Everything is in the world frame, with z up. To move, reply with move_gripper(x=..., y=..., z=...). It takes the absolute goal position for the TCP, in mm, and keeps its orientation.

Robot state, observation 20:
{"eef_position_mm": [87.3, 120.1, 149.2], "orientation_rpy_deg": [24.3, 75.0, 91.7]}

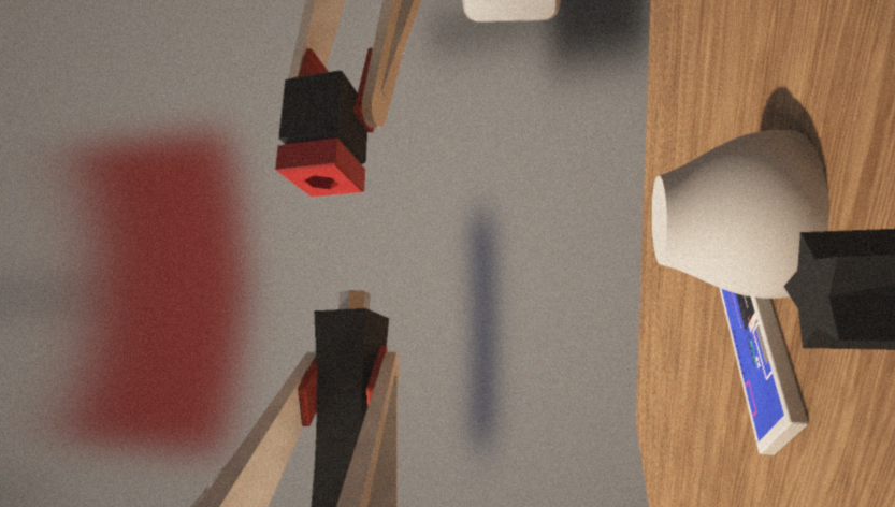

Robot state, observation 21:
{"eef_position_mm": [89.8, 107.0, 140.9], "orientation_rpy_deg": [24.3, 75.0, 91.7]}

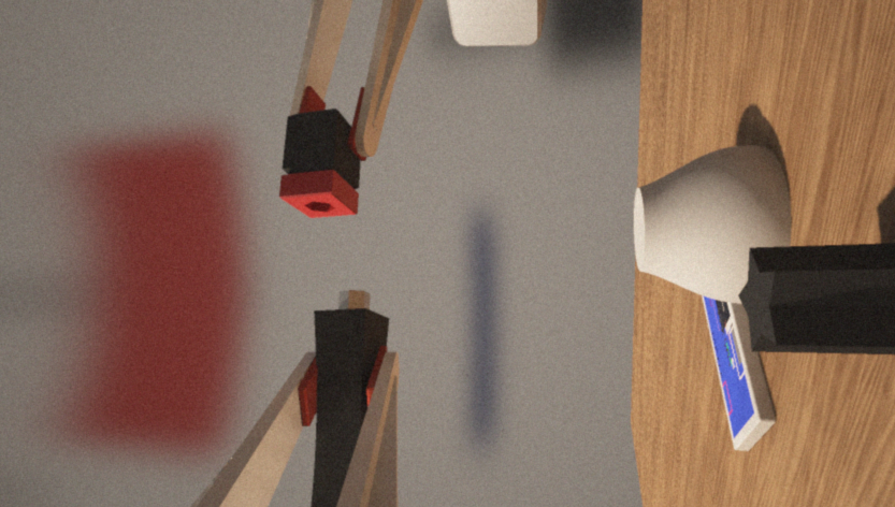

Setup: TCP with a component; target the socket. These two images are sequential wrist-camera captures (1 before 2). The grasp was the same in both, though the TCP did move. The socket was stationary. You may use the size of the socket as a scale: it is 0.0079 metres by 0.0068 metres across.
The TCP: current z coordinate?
140.9 mm
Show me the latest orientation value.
[24.3, 75.0, 91.7]
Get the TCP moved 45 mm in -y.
move_gripper(x=89.8, y=62.0, z=140.9)
